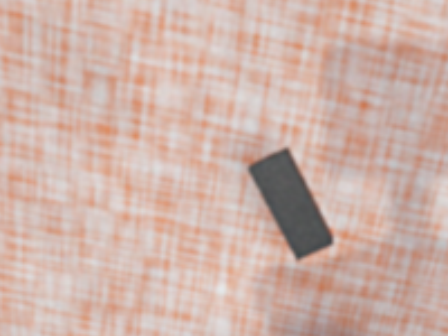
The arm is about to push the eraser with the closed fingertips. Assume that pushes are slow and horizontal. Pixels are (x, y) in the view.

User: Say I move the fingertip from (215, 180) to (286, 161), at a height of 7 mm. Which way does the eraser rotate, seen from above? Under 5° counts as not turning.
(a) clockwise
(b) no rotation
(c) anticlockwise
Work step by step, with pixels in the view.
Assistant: In the view, it goes mostly right.
The center of mass is at (292, 204).
The push's line passes above the center of mass.
Pushing right, above the center of mass, turns it clockwise.
Answer: a
